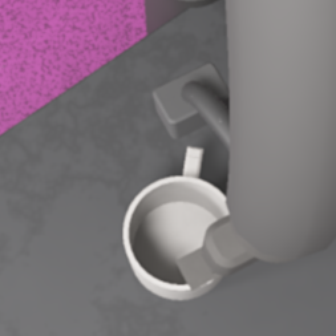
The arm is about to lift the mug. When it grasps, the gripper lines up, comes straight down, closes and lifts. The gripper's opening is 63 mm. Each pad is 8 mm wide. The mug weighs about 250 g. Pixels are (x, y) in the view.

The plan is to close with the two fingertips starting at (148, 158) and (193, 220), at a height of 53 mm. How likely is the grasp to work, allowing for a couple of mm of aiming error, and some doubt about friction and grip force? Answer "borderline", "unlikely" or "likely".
likely
